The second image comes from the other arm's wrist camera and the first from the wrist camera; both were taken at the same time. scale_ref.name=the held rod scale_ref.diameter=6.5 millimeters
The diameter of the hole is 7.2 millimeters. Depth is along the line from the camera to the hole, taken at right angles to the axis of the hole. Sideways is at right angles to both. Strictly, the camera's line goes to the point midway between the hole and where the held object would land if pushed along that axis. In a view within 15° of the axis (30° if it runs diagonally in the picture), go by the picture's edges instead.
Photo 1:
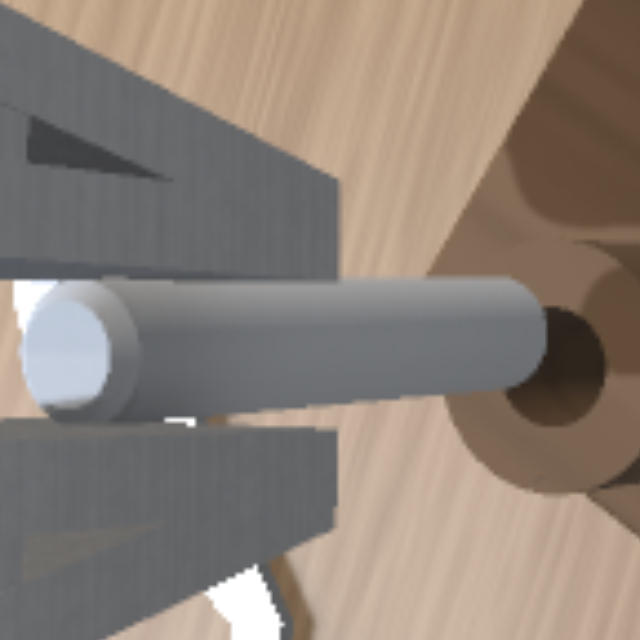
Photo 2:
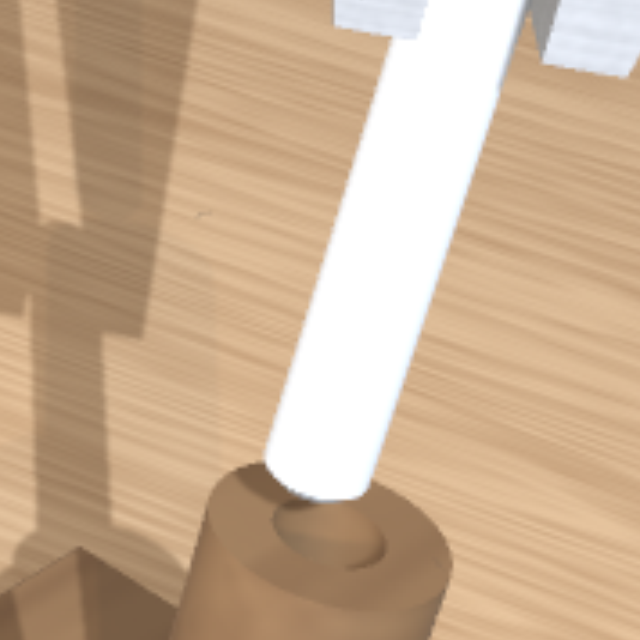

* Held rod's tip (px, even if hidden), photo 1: (504, 332)
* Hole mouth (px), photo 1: (552, 367)
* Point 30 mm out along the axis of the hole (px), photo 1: (267, 381)
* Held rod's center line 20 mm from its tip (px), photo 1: (316, 342)
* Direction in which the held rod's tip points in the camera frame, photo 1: [0.46, -0.06, 0.88]
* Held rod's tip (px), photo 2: (312, 479)
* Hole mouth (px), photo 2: (329, 532)
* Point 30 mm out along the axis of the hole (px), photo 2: (461, 107)
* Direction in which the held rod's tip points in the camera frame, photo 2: [-0.15, 0.86, 0.48]
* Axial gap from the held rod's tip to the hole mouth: 0.0042 m
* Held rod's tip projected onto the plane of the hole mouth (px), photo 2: (296, 534)
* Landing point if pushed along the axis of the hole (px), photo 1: (538, 332)

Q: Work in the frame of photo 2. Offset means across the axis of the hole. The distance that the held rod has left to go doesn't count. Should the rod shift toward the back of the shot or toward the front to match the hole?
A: Toward the back

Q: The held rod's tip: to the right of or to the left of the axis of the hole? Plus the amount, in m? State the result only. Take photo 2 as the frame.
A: 0.0019 m left

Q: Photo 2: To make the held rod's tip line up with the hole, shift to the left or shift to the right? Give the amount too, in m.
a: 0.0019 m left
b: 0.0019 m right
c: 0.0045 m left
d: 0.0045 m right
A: b
